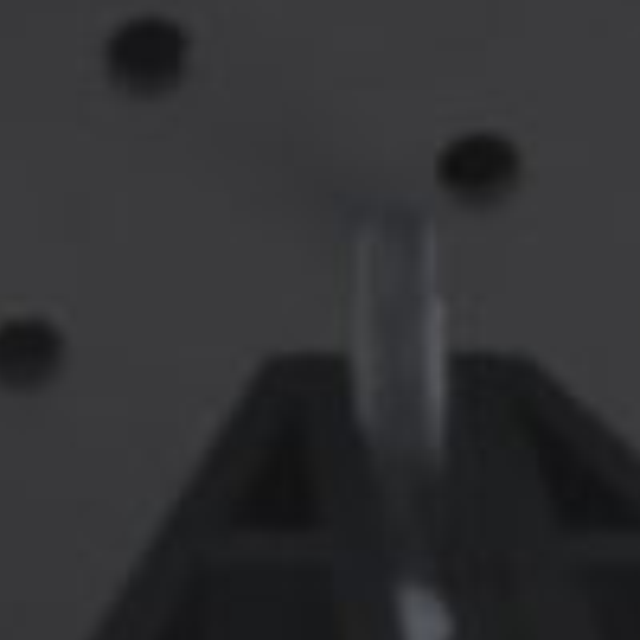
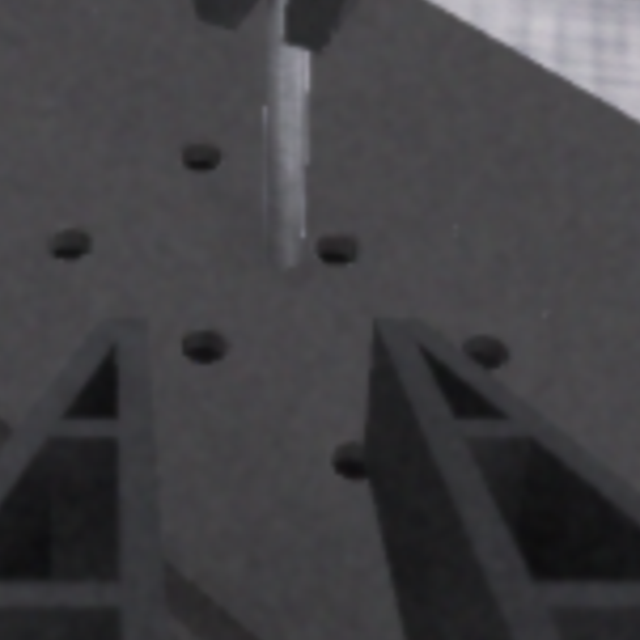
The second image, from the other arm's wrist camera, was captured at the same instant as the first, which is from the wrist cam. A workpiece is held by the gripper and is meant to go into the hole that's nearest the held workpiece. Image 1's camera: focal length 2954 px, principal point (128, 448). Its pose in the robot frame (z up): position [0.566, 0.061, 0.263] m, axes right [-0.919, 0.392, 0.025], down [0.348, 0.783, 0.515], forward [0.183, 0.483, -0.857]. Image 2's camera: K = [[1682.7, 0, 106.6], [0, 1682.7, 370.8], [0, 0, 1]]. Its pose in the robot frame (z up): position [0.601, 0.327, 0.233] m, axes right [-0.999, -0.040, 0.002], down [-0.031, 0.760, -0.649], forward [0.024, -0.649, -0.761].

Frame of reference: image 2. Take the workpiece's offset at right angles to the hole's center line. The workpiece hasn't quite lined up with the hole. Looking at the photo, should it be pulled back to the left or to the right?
It should be pulled back to the right.
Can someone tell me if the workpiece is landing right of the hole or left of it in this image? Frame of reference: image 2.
It's landing left of it.
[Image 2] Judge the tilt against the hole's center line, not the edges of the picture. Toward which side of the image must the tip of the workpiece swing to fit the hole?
Left
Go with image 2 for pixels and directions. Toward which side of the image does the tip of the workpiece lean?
Right
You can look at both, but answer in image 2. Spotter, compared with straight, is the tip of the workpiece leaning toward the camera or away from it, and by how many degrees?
Toward the camera, 6°
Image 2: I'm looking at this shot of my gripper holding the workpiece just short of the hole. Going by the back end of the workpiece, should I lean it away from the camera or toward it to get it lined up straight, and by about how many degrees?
Toward the camera, 6°
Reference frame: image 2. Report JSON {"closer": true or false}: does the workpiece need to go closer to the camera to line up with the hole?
{"closer": false}
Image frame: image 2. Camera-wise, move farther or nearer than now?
Farther
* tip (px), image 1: (398, 240)
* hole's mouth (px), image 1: (478, 173)
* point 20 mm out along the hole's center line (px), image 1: (516, 302)
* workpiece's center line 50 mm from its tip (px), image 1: (402, 561)
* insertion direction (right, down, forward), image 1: [-0.03, -0.52, 0.86]
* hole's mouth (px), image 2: (336, 247)
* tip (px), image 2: (284, 256)
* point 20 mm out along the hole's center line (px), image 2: (352, 138)
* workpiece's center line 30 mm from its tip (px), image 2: (287, 70)
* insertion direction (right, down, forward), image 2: [0.00, 0.65, 0.76]
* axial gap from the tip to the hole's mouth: 0.4 mm
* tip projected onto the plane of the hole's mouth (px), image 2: (283, 258)
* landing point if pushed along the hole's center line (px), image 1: (397, 237)
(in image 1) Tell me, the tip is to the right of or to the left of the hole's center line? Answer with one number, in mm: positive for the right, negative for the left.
-7.0
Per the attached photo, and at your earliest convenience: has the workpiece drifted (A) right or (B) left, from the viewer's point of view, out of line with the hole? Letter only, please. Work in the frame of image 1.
B
